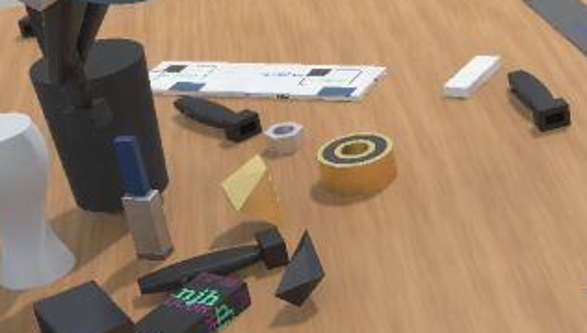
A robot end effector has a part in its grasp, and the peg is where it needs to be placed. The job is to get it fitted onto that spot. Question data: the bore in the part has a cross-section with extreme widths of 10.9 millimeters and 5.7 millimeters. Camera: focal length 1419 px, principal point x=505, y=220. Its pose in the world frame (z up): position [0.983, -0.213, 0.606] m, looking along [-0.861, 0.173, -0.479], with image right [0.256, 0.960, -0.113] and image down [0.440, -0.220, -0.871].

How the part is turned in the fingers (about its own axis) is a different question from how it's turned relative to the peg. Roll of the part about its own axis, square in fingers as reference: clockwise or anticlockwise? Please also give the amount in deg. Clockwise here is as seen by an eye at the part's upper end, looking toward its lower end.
Clockwise, 6°
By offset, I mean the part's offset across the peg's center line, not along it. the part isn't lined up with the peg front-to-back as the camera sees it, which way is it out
back, away from the camera
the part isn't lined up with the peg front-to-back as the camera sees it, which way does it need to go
forward, toward the camera
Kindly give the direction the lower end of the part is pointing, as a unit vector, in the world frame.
[0.10, 0.15, -0.98]
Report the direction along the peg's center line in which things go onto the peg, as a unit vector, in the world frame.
[0.00, 0.00, -1.00]
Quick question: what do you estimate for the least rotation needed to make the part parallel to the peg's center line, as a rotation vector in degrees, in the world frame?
[-9, 6, 0]
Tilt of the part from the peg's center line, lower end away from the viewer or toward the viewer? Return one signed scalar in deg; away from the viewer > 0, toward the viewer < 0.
-7
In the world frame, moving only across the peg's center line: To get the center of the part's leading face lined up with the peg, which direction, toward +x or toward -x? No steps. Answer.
+x
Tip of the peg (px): x=124, y=137
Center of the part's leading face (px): x=92, y=125
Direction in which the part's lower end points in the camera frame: [0.28, 0.87, 0.41]
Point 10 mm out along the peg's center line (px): x=119, y=118
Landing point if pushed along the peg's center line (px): x=95, y=135
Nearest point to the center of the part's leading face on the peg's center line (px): x=121, y=127
